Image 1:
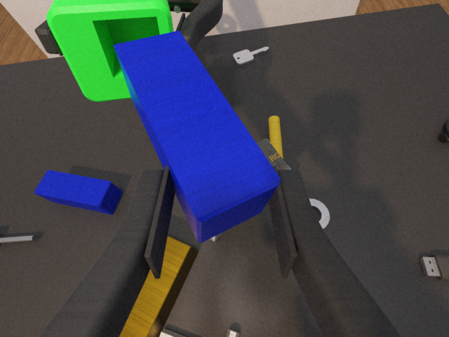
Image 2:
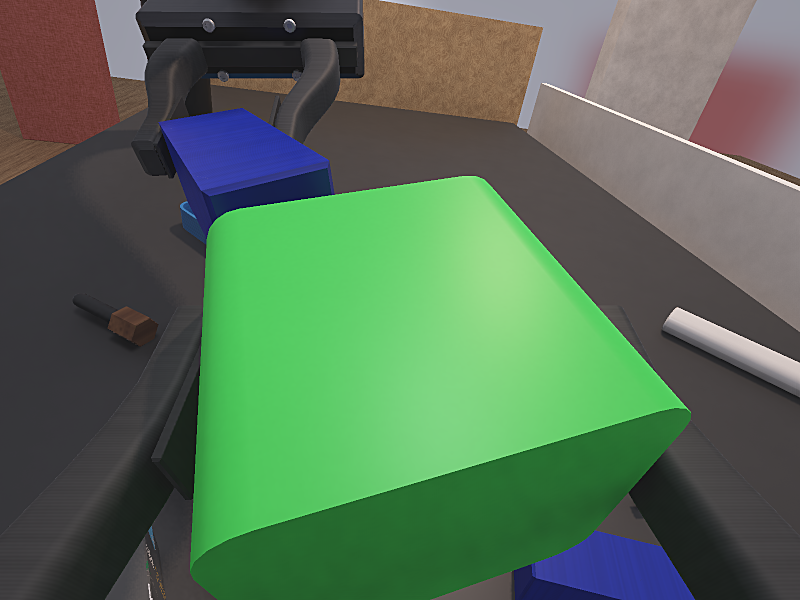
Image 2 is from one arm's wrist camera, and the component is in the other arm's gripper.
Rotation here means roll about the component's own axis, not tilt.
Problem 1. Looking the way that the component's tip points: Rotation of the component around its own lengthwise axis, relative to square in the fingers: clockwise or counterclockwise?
clockwise
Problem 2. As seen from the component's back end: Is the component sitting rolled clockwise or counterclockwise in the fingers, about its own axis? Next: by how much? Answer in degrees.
clockwise, 5°
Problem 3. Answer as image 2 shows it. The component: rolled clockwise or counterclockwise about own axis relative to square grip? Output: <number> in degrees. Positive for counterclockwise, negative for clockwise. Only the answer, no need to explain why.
+5
